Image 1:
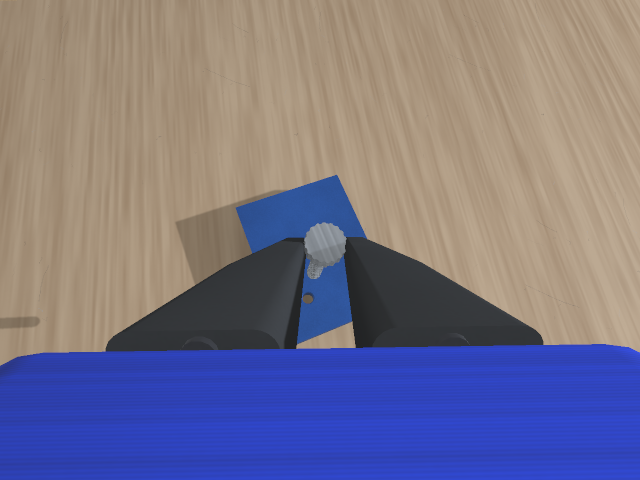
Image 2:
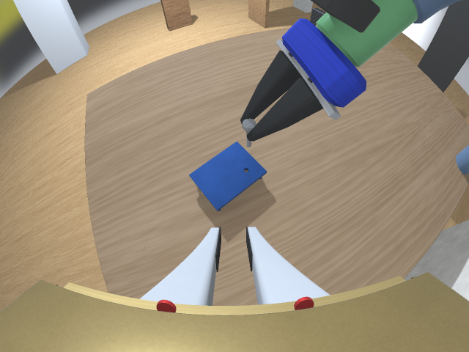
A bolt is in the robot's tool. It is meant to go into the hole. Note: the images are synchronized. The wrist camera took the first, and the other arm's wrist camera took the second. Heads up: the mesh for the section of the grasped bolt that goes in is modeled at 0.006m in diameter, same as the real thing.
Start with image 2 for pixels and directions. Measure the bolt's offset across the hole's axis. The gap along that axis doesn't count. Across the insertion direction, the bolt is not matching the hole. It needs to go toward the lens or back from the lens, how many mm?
Toward the lens, 0.9 mm.

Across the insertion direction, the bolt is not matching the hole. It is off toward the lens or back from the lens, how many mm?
Back from the lens, 0.9 mm.

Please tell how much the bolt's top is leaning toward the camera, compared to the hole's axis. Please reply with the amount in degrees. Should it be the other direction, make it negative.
-3

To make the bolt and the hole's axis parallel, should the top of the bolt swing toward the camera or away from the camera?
toward

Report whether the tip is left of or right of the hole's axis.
right
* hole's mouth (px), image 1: [307, 297]
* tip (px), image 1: [313, 272]
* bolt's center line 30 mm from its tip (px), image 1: [322, 249]
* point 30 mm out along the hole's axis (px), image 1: [310, 285]
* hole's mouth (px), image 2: [246, 169]
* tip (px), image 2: [248, 145]
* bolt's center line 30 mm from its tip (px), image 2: [249, 128]
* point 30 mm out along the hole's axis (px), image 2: [246, 159]
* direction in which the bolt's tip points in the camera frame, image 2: [0.05, 0.48, 0.88]
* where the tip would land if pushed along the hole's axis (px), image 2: [247, 169]
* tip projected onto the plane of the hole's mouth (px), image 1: [308, 301]
